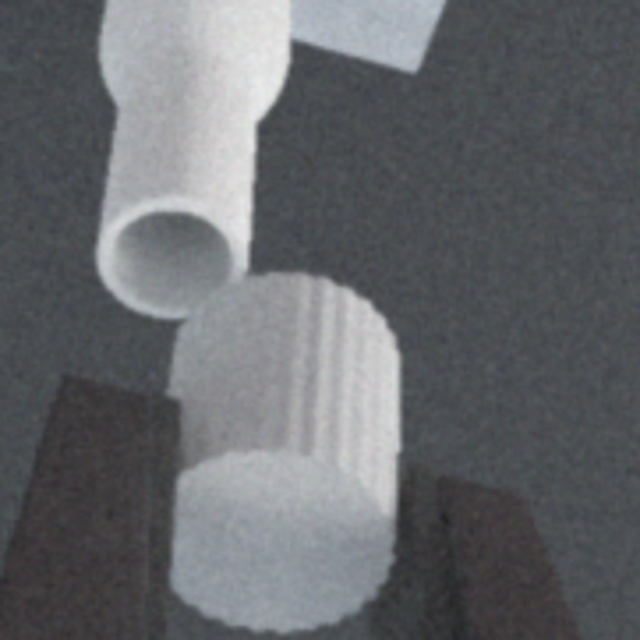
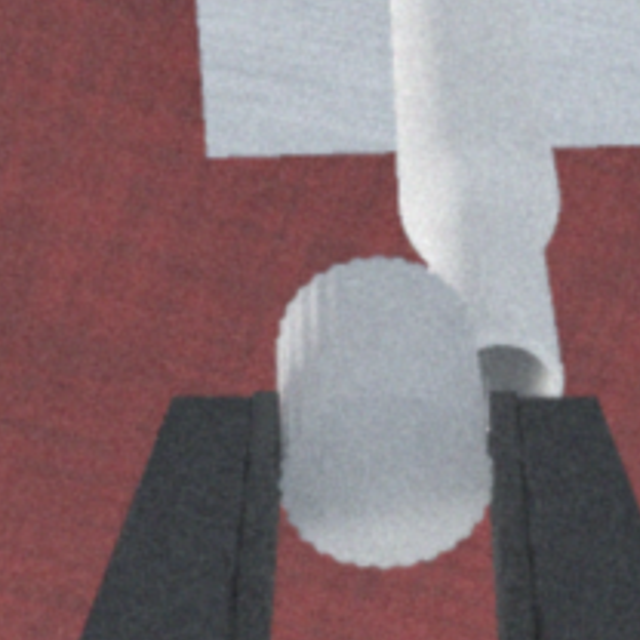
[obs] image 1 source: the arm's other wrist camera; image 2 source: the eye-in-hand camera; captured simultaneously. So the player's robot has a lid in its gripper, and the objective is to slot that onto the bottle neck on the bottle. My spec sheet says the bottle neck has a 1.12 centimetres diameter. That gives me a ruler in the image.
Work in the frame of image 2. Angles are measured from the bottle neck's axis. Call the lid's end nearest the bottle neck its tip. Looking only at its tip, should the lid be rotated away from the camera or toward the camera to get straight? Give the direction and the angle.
Toward the camera, 2°
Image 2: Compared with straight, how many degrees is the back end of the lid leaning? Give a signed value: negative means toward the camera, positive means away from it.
-2°
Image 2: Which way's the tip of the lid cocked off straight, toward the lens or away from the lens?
Away
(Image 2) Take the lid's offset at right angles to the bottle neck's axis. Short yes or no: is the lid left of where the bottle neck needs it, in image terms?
Yes
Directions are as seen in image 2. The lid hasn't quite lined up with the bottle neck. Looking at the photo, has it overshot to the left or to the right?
It has overshot to the left.
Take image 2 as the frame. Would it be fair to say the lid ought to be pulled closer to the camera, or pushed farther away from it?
pushed
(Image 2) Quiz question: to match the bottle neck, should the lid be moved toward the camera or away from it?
Away from it
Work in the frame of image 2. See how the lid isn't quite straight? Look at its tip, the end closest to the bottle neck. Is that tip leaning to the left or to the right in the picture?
Left
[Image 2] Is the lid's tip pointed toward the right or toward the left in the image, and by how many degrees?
Toward the left, 2°
